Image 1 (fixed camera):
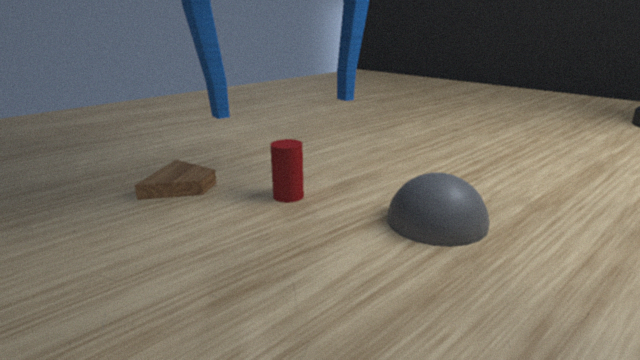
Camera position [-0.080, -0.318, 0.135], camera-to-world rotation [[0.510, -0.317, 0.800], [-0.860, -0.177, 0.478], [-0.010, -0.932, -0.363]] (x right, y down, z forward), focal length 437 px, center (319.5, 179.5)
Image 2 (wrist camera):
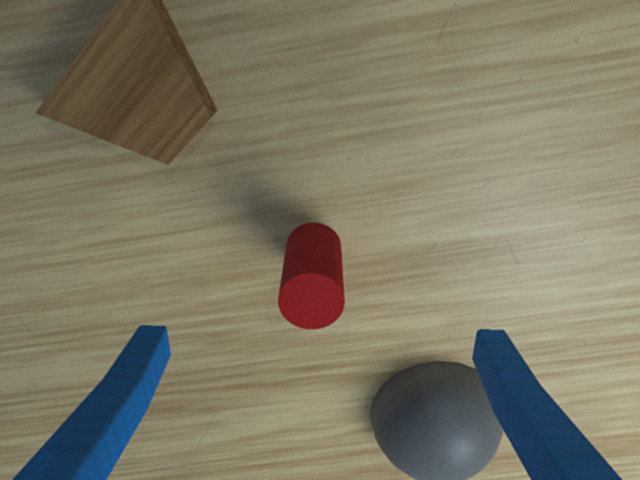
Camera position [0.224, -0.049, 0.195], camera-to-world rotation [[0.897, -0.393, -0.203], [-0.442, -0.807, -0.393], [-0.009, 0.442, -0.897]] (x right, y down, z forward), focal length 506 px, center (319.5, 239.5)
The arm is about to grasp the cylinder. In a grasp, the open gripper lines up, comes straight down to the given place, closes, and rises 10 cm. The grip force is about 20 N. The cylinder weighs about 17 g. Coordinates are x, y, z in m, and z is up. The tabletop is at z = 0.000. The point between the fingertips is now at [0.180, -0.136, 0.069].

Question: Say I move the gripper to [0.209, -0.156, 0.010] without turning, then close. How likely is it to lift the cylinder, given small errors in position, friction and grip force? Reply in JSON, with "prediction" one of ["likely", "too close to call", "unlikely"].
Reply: {"prediction": "unlikely"}

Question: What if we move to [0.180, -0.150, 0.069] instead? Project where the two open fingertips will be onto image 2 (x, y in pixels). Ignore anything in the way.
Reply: [194, 374] and [488, 377]

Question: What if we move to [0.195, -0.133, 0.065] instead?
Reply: [209, 307] and [515, 311]

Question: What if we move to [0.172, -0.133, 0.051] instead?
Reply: [160, 309] and [435, 313]

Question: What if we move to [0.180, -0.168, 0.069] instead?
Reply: [222, 411] and [505, 415]

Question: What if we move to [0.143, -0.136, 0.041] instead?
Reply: [106, 330] and [358, 333]

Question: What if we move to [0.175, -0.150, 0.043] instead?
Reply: [201, 329] and [456, 332]

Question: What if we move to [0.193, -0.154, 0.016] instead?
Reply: [256, 281] and [485, 283]
